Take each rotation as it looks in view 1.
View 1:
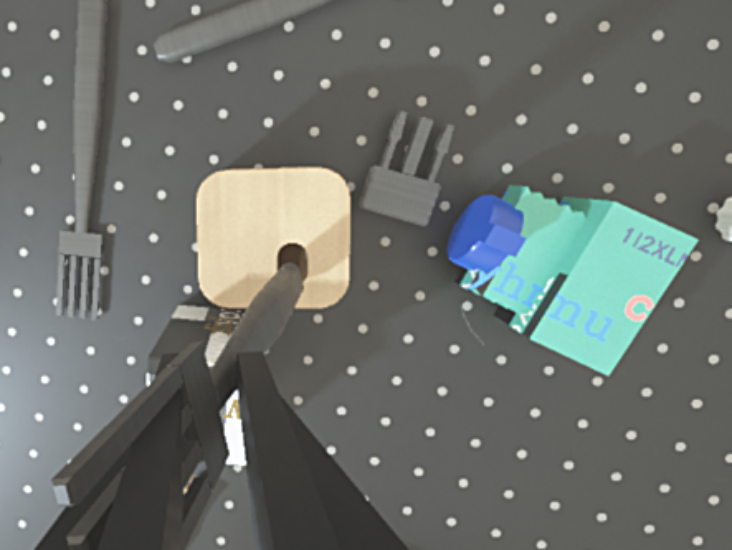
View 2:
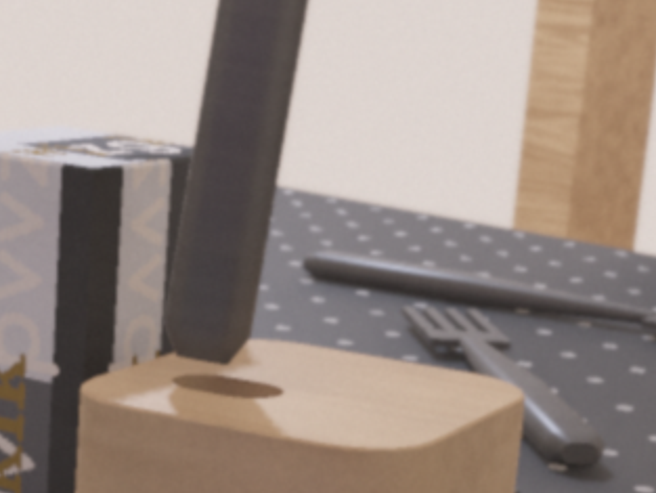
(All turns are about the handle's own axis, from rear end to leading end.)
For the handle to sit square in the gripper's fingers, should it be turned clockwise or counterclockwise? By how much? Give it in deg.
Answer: clockwise, 13°

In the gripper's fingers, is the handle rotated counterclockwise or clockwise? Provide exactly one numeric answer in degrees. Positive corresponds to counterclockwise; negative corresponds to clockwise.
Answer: 13
